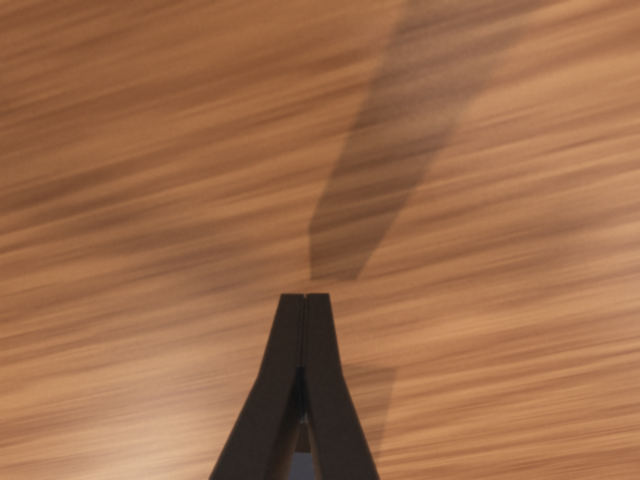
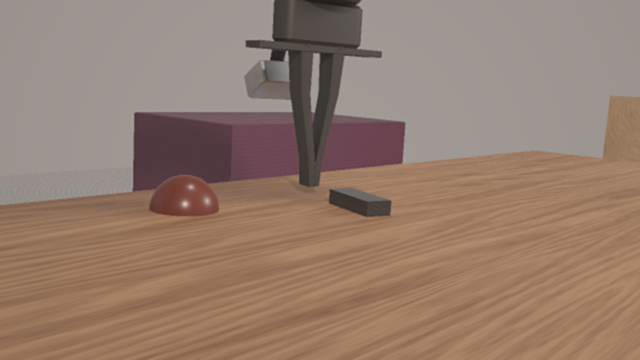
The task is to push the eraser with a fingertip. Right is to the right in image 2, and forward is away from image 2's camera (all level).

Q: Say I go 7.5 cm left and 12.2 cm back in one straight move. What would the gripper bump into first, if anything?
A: The dome
